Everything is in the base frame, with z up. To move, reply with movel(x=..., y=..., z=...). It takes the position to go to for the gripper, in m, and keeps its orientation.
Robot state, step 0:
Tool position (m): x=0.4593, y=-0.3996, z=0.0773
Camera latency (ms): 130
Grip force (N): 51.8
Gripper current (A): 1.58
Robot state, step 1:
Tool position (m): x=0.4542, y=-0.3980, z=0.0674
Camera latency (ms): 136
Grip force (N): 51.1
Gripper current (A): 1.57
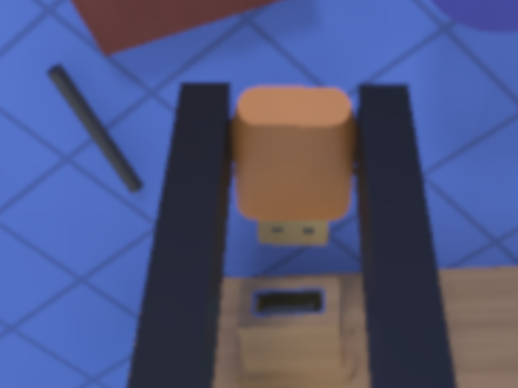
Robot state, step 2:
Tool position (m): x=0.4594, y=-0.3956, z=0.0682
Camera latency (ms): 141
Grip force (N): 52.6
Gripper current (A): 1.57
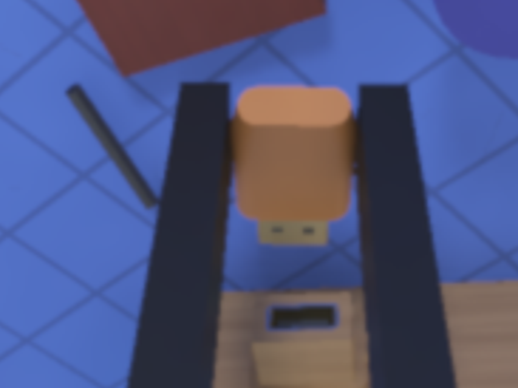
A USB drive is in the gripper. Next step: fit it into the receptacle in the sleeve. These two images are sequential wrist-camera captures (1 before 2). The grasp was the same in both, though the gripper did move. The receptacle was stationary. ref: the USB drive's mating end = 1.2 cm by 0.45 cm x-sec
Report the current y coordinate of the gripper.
-0.3956

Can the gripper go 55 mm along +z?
movel(x=0.4594, y=-0.3956, z=0.1232)

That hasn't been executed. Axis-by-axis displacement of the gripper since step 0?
x=0.0001, y=0.0040, z=-0.0091
